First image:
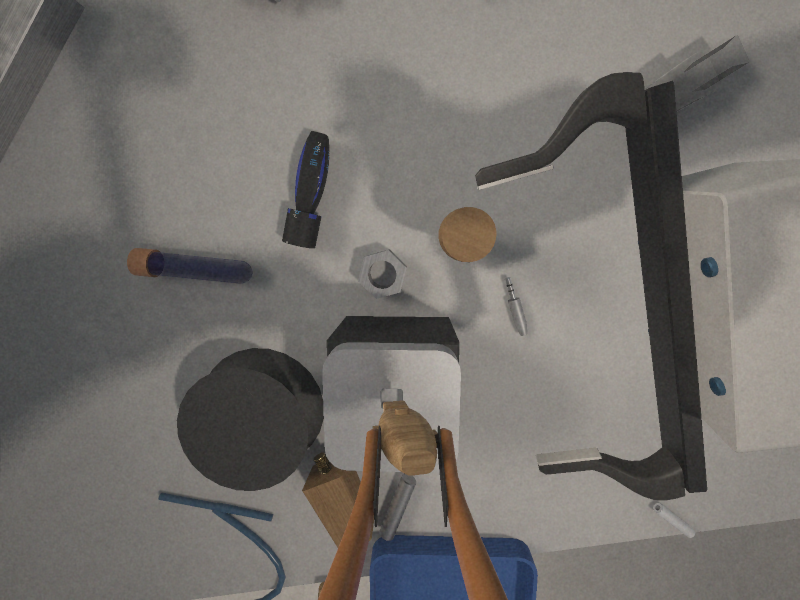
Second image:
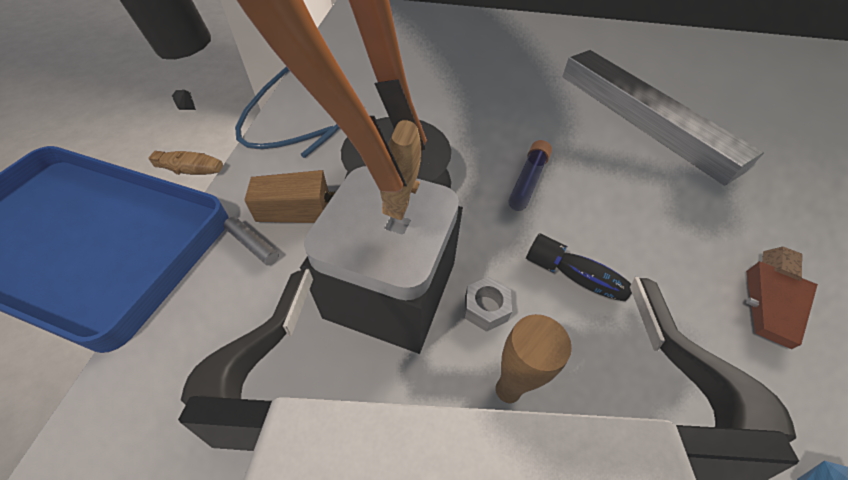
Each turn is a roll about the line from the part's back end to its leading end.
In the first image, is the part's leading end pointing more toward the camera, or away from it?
Away
